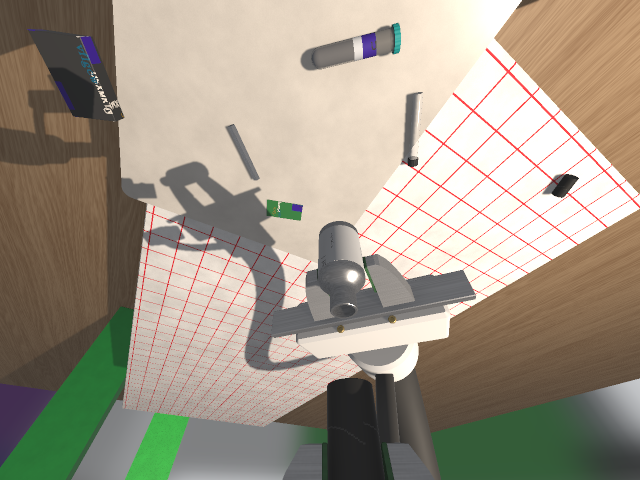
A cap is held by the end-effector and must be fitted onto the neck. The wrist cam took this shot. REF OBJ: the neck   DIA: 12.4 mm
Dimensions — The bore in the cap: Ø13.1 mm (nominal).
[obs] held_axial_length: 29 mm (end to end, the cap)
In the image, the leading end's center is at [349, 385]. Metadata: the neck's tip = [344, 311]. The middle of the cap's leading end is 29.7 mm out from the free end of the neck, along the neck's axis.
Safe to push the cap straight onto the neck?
Yes. It's lined up and straight, so slide it straight on.
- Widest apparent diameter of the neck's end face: 28 px
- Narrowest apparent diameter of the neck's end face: 15 px
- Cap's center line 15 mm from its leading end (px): [353, 440]
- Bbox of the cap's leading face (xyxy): [326, 377, 372, 392]
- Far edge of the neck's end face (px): [344, 318]
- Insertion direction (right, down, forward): [-0.01, -0.67, 0.74]
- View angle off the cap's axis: 73°
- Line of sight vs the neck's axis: 59°
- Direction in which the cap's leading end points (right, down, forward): [-0.01, -0.67, 0.74]
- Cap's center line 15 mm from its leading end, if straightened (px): [353, 440]
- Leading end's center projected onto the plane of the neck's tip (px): [344, 311]
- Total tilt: 0°
